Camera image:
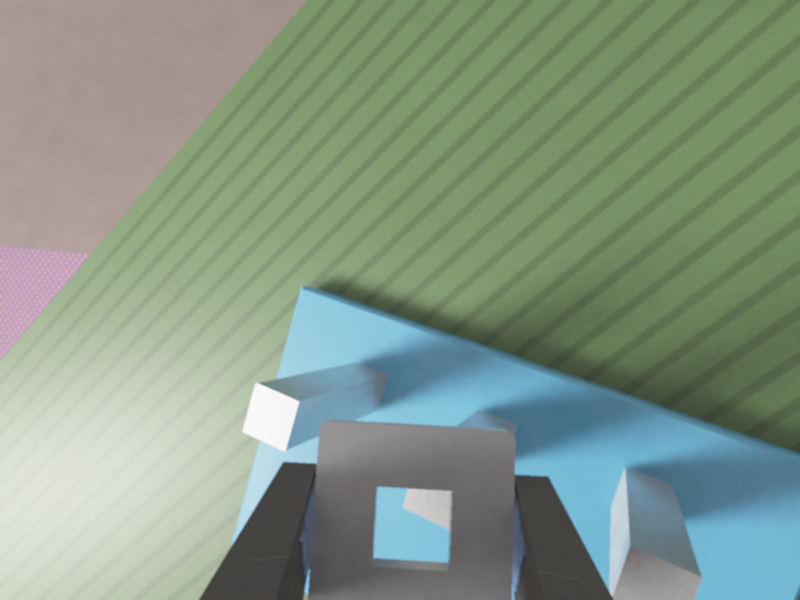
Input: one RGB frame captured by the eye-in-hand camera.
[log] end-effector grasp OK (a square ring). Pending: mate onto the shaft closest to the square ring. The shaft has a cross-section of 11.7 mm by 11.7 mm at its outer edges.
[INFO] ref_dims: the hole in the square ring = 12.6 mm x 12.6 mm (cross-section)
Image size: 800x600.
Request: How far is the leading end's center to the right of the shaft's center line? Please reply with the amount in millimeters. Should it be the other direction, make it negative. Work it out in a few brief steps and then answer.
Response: Leading end at (412, 521), shaft at (437, 492)
Gap along the axis ≈ 15.2 mm
Pushed straight on, it lands at (438, 493)
Its miss has a component of 1.8 px right
Scale that way ≈ 4.88 px/mm
Offset = 1.8 / 4.88 = 0.4 mm
Final answer: 0.4
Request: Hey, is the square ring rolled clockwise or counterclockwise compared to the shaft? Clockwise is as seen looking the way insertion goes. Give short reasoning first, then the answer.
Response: Across its leading end, its midline runs from (317, 516) to (508, 527)
Matched to the shaft, that would run from (322, 489) to (504, 554)
So it's rolled about 16° counterclockwise
Final answer: counterclockwise
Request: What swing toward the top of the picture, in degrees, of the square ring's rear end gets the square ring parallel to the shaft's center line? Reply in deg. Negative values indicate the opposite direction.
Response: -7
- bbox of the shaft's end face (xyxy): [402, 454, 473, 532]
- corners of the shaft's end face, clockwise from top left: (418, 454), (473, 477), (455, 532), (402, 507)
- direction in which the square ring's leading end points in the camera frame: [0.02, 0.13, 0.99]
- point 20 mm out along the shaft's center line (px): (400, 531)
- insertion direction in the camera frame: [0.36, 0.01, 0.93]
